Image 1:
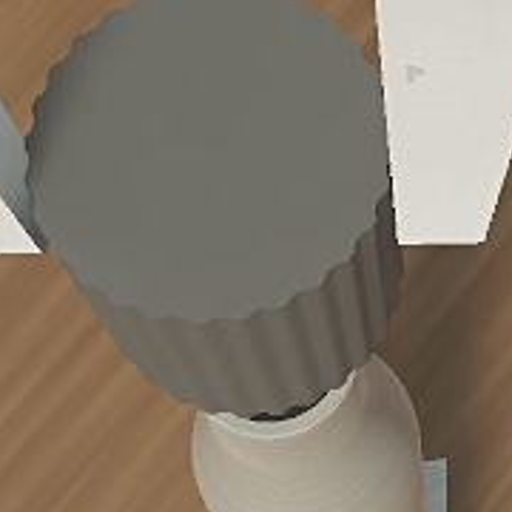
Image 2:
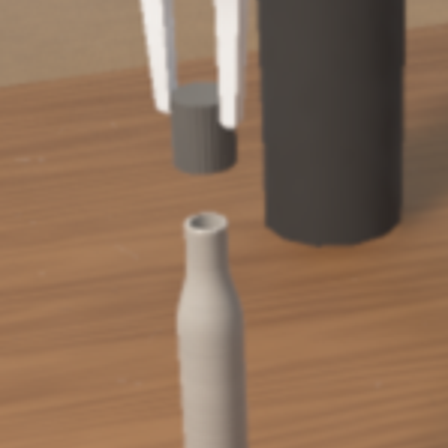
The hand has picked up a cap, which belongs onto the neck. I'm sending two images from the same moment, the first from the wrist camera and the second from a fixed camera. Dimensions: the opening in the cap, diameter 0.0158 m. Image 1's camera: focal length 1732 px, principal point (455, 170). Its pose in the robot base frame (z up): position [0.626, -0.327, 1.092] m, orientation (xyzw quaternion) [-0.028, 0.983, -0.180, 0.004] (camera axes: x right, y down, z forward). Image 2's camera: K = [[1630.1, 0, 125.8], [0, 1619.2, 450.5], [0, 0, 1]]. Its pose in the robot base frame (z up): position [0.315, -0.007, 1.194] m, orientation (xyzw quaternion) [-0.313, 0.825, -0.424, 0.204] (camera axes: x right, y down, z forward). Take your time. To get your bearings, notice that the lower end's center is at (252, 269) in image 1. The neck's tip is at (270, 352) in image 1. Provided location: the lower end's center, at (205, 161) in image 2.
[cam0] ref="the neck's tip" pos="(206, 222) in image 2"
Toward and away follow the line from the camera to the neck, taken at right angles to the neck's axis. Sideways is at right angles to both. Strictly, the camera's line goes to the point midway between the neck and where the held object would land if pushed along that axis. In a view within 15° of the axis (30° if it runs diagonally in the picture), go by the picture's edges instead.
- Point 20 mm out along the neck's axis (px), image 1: (242, 277)
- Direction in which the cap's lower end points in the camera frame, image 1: [-0.01, 0.35, 0.94]
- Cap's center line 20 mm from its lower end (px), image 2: (202, 102)
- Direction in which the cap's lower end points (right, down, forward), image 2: [0.07, 0.83, 0.56]
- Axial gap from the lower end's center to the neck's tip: 22 mm
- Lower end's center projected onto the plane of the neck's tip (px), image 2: (208, 222)
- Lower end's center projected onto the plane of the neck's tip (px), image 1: (281, 351)
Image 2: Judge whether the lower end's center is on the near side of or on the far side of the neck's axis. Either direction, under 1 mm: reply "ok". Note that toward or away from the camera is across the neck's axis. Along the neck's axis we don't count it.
ok
